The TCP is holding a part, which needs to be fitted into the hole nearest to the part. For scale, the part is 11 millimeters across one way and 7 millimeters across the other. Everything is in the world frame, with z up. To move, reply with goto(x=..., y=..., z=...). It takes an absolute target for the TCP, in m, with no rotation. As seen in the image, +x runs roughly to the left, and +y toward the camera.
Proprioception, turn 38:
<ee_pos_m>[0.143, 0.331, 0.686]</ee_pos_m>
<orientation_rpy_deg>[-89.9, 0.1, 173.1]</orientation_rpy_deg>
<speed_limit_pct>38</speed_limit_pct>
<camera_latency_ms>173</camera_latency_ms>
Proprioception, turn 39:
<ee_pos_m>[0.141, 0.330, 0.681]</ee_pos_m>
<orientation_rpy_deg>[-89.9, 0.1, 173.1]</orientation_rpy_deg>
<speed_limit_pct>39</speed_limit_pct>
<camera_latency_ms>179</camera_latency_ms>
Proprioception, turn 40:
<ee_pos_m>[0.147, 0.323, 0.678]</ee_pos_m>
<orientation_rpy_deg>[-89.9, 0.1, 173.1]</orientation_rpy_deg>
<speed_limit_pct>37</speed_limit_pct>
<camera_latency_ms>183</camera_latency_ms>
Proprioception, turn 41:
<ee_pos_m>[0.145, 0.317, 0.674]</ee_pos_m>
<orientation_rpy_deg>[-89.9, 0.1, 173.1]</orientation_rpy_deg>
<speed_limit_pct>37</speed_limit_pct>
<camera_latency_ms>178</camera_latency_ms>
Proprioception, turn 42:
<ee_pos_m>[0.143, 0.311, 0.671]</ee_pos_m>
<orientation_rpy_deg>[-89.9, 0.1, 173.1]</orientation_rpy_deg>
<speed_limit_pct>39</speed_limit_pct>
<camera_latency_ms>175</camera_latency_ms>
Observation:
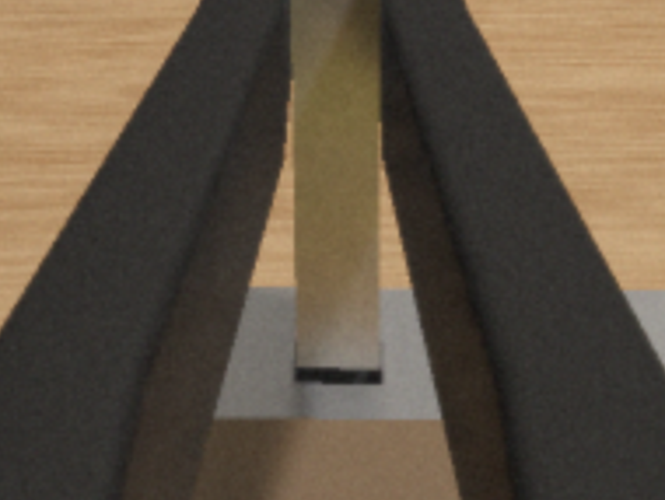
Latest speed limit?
39%

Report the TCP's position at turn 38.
[0.143, 0.331, 0.686]

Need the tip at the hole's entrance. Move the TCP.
goto(x=0.143, y=0.311, z=0.670)
